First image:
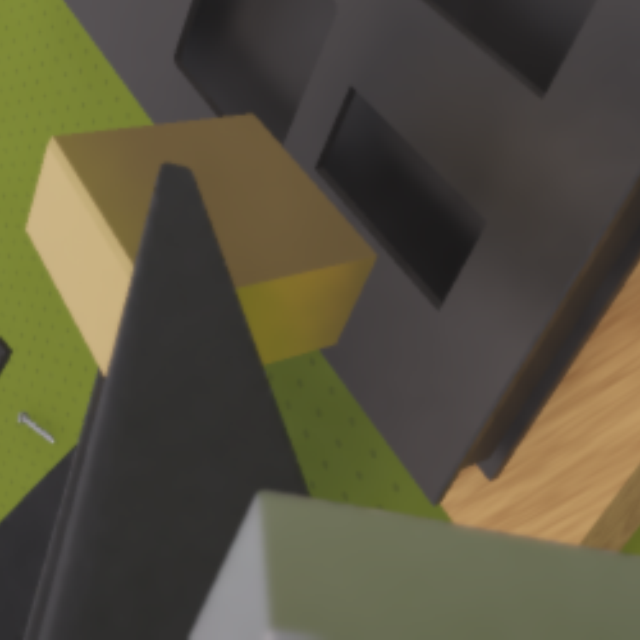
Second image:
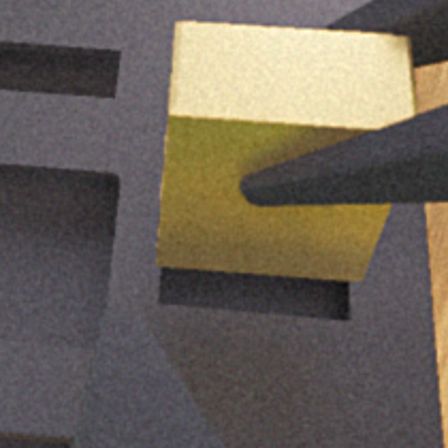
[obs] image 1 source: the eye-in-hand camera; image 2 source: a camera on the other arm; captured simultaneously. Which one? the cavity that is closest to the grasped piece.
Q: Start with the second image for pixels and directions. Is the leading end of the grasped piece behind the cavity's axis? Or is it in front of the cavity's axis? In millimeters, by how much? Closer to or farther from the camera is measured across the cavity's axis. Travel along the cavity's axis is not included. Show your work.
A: The second image: leading end at (257,233), cavity at (255,269)
The first image: leading end at (296,222), cavity at (392,193)
Let g be the gap along the axis, d the offset away from the second image's camera, and s the offset to the right in the second image
s ≈ -0.9 mm
In the second image it looks 6.1 mm out along the axis: 0.57 g + 0.82 d = 6.1
In the first image it looks 15.7 mm out along the axis: 0.72 g - 0.58 d - 0.37 s = 15.7
Solving: g = 17.5 mm, d = -4.7 mm
So: 4.7 mm in front

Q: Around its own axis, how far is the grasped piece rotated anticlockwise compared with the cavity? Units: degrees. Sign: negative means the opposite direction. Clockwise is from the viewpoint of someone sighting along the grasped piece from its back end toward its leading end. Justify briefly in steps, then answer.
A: Across its leading end, its midline runs from (163,226) to (352,240)
Matched to the cavity, that would run from (164,225) to (352,241)
So it's rolled about 1° anticlockwise
So: 1
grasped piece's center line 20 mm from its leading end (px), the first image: (192,242)
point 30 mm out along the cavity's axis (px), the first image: (247,219)
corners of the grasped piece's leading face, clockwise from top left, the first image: (258,121), (376,254), (338,333), (231,195)
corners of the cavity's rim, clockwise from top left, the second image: (165,220), (348,236), (350,321), (157,303)
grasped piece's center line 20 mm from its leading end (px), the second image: (274,156)
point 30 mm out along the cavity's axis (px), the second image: (278,165)
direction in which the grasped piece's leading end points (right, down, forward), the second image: [0.00, 0.55, 0.84]
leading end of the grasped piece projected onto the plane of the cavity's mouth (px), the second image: (245,288)
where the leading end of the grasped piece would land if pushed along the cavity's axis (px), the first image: (376,206)
